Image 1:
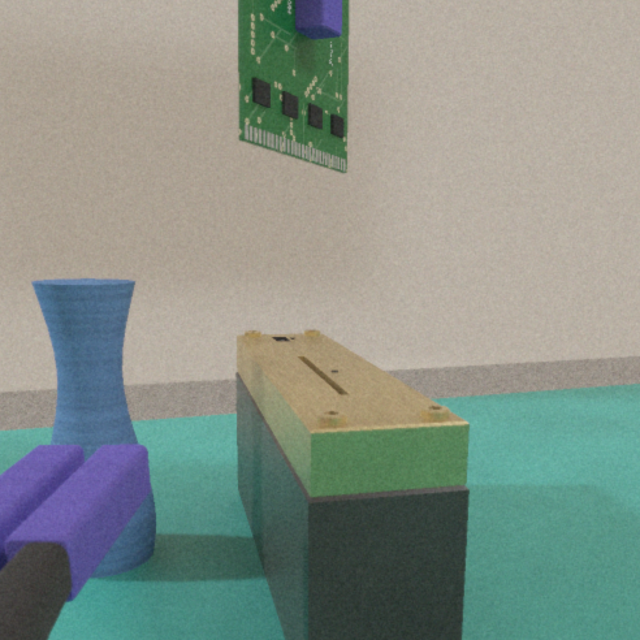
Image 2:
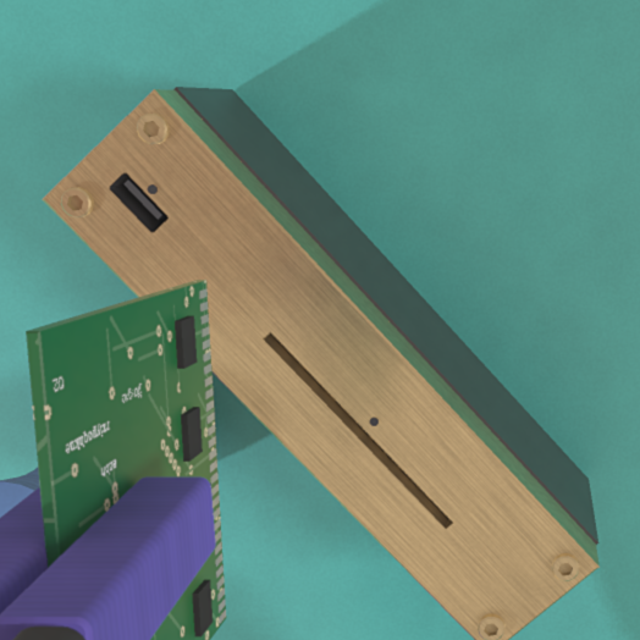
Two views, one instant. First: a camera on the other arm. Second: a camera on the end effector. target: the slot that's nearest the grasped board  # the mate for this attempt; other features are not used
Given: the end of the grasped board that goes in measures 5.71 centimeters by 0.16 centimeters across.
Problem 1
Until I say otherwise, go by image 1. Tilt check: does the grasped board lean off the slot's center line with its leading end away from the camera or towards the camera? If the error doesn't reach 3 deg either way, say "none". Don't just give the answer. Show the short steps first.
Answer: Leading end at (299, 158)
30 mm back along its center line: (300, 48)
If it were straight, that would be at (299, 46)
The difference has a component of 1.8 px away from the camera
At about 0.92 px/mm, that's 1.8 / 0.92 = 2.0 mm
Its back end leans asin(2.0 / 30) = 4° that way, so its leading end points towards the camera
So: towards
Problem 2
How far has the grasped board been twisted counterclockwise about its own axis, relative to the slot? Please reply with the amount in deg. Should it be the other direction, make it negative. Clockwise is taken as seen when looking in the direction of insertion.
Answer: -41
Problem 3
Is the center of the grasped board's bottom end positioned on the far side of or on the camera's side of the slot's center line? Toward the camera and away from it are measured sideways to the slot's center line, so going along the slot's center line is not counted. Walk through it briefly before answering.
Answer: Image 1: leading end at (299, 158), slot at (320, 372)
Image 2: leading end at (212, 454), slot at (360, 433)
Let g be the gap along the axis, d the offset away from image 1's camera, and s the offset to the right in image 1
s ≈ -5.9 mm
In image 1 it looks 61.0 mm out along the axis: 0.98 g + 0.19 d = 61.0
In image 2 it looks -19.9 mm across the axis (right is positive): -0.85 d + 0.53 s = -19.9
Solving: g = 58.4 mm, d = 19.7 mm
So: far side
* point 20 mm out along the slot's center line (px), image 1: (320, 299)
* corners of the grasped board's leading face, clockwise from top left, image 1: (240, 141), (246, 140), (345, 172), (341, 173)
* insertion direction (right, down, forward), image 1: [-0.02, 0.98, 0.21]
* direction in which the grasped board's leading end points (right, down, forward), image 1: [-0.02, 0.99, 0.14]
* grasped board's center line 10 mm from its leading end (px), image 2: (192, 470)
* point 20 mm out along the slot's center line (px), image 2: (345, 462)
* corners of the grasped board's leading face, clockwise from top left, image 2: (197, 285), (207, 285), (226, 613), (217, 613)
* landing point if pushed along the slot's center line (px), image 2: (288, 370)
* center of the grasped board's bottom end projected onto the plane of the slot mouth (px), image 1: (299, 360)
